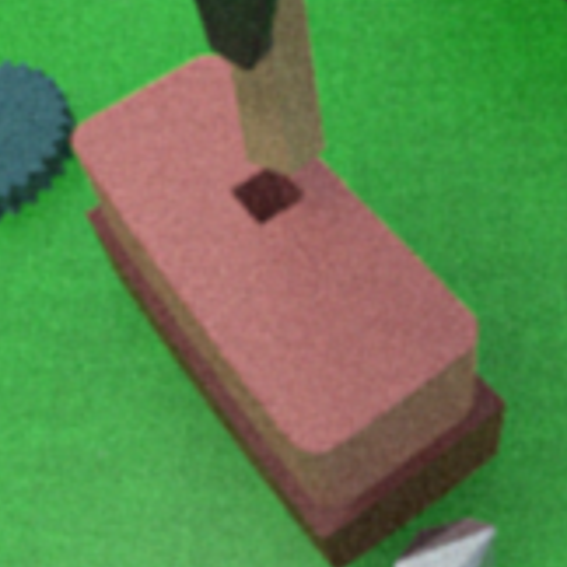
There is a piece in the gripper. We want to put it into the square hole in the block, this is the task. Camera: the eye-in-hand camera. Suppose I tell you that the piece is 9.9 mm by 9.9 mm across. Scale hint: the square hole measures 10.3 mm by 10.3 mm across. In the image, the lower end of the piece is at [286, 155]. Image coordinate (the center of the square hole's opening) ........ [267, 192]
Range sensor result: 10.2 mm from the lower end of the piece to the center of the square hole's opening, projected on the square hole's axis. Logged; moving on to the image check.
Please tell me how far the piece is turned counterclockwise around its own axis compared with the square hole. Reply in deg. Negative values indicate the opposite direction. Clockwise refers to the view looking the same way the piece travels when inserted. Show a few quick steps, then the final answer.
Across its tip, its midline runs from [265, 148] to [308, 161]
Matched to the square hole, that would run from [271, 144] to [301, 166]
So it's rolled about 19° counterclockwise
Final answer: +19
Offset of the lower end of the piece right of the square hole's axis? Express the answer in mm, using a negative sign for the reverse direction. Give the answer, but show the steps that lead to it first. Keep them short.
Tip at [286, 155], square hole at [267, 192]
Gap along the axis ≈ 10.2 mm
Pushed straight in, it lands at [293, 188]
Its miss has a component of 25.8 px right
Scale that way ≈ 5.46 px/mm
Offset = 25.8 / 5.46 = 4.7 mm
Final answer: +4.7
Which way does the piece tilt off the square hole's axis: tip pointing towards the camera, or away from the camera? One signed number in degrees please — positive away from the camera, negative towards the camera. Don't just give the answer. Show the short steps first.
Tip at [286, 155]
10 mm back along its center line: [278, 105]
If it were straight, that would be at [278, 119]
The difference has a component of 15.6 px away from the camera
At about 4.47 px/mm, that's 15.6 / 4.47 = 3.5 mm
Its upper end leans asin(3.5 / 10) = 20° that way, so its tip points towards the camera
Final answer: -20
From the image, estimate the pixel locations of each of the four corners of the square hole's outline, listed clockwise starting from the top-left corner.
[229, 189], [275, 161], [306, 195], [260, 225]
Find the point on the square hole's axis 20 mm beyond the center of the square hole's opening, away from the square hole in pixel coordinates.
[251, 124]
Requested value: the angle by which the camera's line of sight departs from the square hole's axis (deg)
36°
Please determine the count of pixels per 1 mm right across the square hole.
5.5
